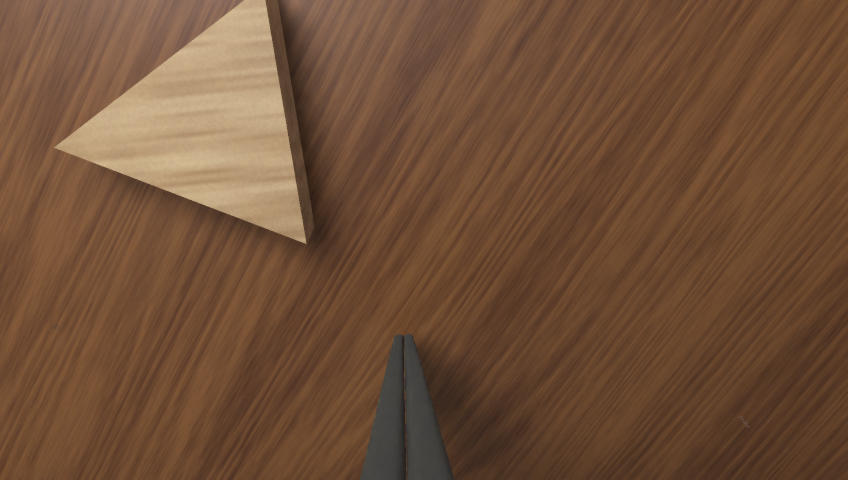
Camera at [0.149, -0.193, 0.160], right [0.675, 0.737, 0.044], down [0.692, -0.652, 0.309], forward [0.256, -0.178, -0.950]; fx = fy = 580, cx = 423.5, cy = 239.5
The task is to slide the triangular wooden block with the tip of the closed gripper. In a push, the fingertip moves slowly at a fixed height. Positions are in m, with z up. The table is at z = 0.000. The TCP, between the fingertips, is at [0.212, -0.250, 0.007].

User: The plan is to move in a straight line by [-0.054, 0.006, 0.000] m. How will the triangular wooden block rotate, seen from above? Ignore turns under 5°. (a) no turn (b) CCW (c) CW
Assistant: a

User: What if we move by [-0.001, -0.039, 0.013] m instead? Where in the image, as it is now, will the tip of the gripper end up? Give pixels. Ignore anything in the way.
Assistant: [301, 460]
